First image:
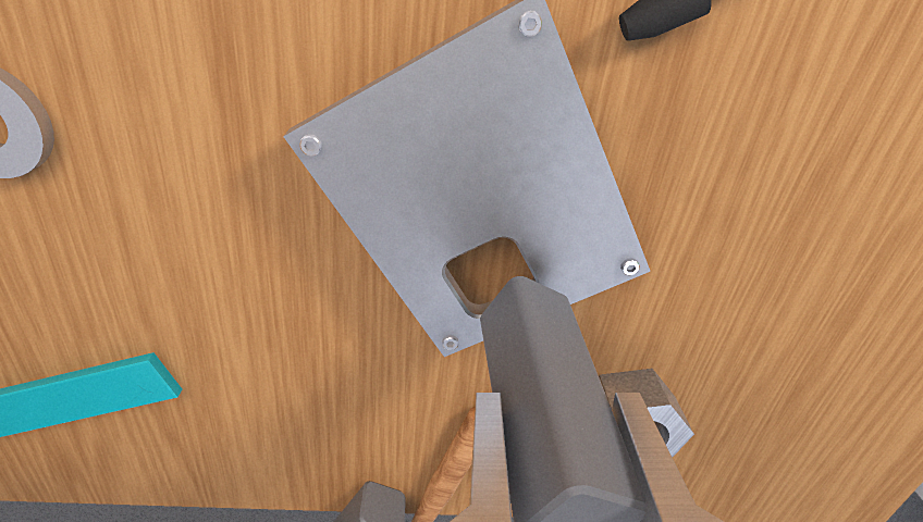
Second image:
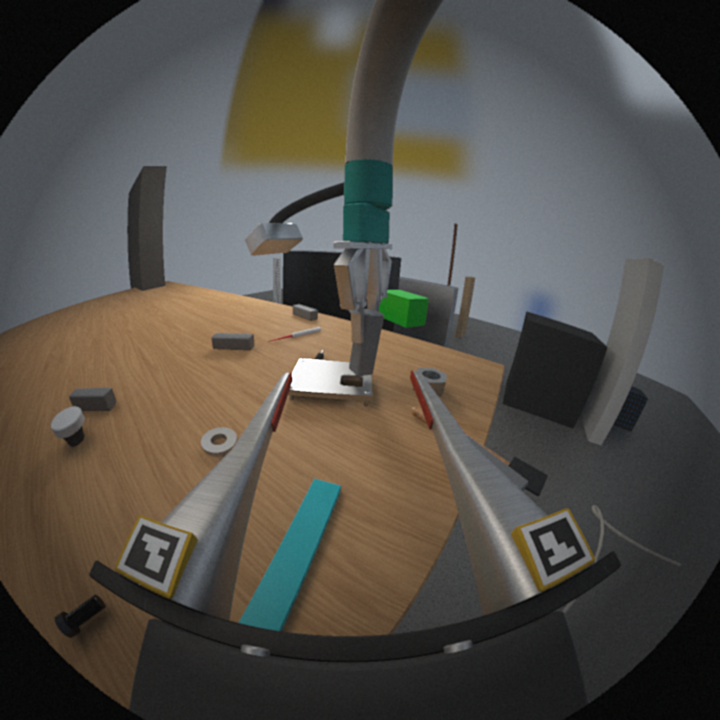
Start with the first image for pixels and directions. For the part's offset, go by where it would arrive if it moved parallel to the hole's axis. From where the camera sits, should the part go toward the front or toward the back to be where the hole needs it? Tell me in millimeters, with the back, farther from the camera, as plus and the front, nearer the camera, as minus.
-7.0 mm
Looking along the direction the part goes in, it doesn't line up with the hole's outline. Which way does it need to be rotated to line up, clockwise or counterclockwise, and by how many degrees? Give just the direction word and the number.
clockwise 31
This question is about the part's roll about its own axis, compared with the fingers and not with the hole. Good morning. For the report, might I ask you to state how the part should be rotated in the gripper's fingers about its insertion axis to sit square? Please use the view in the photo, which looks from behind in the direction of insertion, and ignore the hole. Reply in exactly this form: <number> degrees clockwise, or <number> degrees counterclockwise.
31 degrees counterclockwise
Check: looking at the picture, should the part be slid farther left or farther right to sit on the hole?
Farther left
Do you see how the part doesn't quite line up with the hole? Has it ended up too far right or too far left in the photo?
It's ended up too far right.
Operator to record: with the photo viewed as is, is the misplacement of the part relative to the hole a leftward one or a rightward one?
Rightward
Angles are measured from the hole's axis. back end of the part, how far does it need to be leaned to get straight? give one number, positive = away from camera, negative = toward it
-4°
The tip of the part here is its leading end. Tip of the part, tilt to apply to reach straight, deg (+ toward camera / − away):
-4°
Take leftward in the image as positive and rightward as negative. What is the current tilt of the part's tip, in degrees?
2°
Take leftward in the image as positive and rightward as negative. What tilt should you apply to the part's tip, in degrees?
-2°
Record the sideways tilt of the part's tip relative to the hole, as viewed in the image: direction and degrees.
Left, 2°
